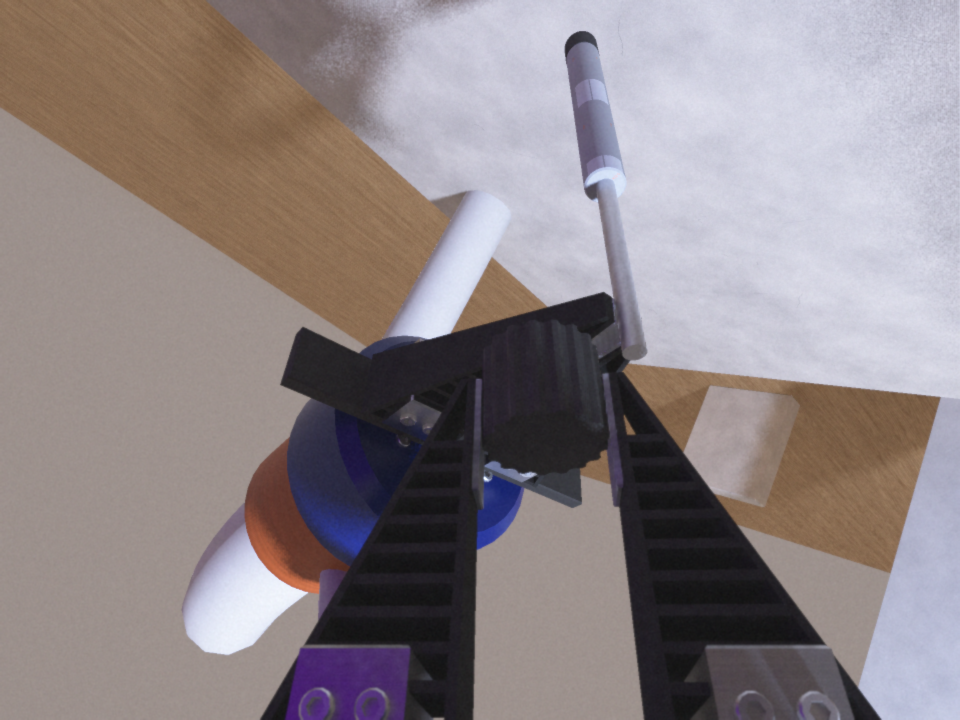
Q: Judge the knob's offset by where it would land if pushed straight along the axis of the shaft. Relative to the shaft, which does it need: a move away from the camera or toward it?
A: away
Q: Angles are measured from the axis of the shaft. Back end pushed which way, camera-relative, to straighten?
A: Toward the camera.
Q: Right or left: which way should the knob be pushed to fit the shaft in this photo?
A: It should be pushed to the right.
